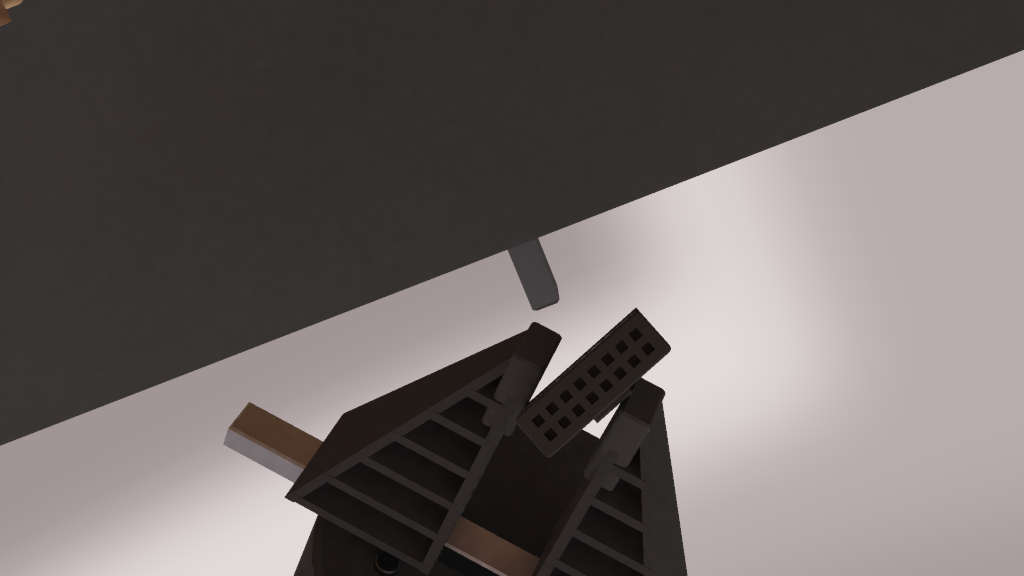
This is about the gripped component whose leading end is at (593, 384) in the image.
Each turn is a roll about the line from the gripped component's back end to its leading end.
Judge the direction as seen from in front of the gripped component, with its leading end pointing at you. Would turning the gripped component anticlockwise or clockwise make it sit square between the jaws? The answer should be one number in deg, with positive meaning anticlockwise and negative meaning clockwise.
21
